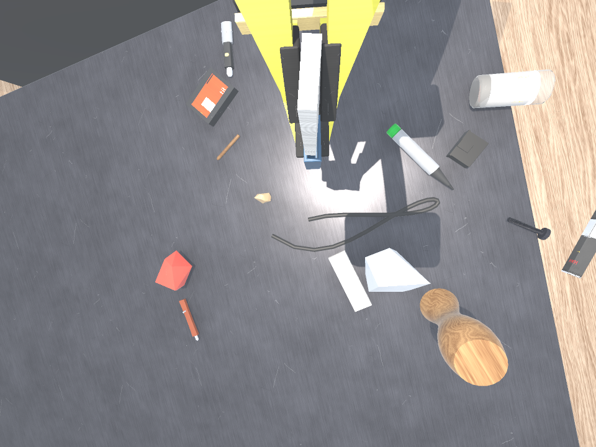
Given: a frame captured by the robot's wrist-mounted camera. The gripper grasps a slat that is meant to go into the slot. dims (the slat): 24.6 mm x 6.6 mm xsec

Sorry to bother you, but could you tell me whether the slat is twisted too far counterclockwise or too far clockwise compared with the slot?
Clockwise
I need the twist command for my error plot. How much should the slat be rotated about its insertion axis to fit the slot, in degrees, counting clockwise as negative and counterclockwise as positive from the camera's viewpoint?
6°
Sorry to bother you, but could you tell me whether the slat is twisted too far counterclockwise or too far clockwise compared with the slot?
Clockwise
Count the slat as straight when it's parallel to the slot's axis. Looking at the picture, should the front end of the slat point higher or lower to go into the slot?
higher
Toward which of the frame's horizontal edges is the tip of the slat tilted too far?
Toward the bottom edge
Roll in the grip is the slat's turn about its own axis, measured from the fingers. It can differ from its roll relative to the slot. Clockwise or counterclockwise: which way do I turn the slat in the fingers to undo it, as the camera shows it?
counterclockwise
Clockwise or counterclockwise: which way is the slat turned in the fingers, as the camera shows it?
clockwise
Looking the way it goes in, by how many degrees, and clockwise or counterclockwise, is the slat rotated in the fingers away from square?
It's rotated 6° clockwise away from square.
